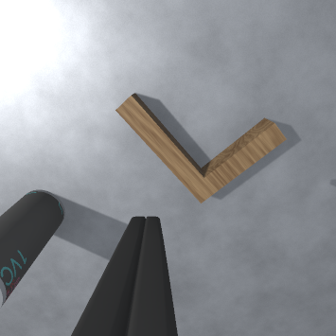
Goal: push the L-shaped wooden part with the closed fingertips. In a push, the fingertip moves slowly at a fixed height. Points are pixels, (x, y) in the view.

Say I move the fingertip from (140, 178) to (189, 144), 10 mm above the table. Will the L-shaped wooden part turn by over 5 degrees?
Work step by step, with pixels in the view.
In the view, it goes mostly right.
The center of mass is at (197, 151).
The push's line passes above the center of mass.
Pushing right, above the center of mass, turns it clockwise.
Answer: Yes.
